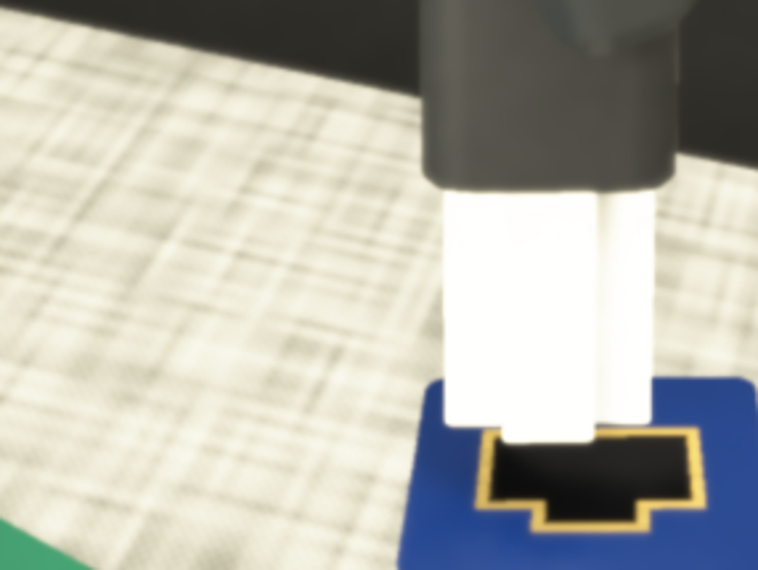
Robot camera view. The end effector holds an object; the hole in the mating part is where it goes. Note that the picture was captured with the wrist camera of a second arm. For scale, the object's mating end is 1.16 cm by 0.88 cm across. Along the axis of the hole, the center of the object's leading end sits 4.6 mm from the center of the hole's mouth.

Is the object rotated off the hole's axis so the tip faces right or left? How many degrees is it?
1° left

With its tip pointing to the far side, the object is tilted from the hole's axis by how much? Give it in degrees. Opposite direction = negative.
-6
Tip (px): (548, 401)
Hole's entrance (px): (590, 467)
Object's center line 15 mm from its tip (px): (549, 158)
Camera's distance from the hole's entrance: 11.4 cm
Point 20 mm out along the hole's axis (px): (591, 162)
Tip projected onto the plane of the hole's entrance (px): (548, 469)
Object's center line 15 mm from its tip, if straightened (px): (546, 169)
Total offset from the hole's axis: 2.5 mm
